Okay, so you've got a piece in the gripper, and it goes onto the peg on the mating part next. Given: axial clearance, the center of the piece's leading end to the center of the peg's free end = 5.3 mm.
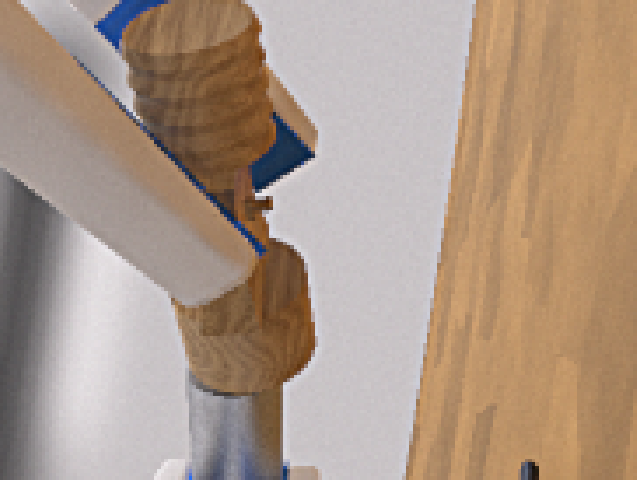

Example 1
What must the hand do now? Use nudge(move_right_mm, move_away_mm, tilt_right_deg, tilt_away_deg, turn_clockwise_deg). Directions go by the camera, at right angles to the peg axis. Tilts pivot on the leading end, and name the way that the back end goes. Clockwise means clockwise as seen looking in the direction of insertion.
nudge(-3.1, 0.8, 8, 14, 0)
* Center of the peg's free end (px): (234, 370)
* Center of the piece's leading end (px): (251, 347)
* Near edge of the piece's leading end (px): (255, 394)
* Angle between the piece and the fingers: 37°
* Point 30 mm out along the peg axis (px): (231, 214)
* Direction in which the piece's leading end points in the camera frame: [0.09, 0.69, 0.72]
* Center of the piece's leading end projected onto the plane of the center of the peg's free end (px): (252, 372)
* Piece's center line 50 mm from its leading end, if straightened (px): (250, 66)
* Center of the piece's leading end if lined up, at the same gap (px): (234, 345)
